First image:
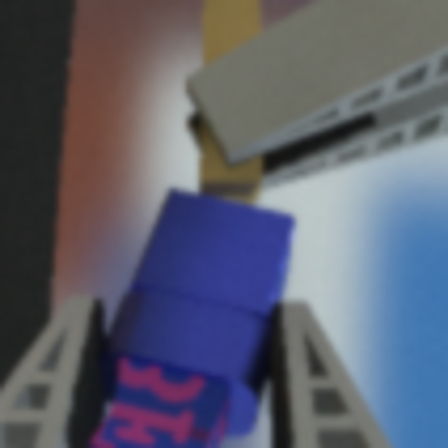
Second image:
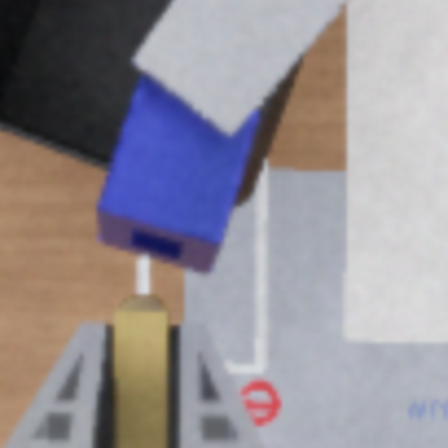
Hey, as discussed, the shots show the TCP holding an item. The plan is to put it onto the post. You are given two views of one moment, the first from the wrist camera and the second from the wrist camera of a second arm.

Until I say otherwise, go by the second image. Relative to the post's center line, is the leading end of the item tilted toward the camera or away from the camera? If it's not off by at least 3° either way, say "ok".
Toward
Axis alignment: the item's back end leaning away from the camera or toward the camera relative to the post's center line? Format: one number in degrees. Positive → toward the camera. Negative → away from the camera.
-14
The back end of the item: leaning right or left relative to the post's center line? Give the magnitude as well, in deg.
Right, 17°
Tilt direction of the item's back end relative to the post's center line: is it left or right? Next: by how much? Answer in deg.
Right, 17°
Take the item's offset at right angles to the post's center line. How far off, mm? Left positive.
-1.9 mm
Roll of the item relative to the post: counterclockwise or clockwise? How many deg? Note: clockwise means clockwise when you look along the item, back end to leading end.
Counterclockwise, 1°
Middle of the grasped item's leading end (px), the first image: [229, 236]
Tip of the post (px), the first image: [230, 200]
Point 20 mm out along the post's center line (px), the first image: [229, 315]
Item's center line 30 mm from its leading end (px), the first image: [178, 391]
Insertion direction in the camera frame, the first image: [0.00, -0.86, 0.50]
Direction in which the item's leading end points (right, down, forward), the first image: [0.23, -0.65, 0.72]
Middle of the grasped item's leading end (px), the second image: [156, 244]
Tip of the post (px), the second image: [142, 296]
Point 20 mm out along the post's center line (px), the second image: [142, 153]
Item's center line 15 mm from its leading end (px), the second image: [186, 147]
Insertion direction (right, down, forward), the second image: [0.00, 1.00, -0.07]
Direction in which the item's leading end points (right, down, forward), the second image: [-0.28, 0.91, -0.31]
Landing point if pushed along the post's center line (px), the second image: [156, 296]
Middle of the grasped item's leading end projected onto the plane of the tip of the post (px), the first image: [229, 195]
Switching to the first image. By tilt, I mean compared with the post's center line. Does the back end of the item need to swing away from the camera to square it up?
Yes
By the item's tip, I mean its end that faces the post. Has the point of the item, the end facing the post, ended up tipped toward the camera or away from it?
Away from it
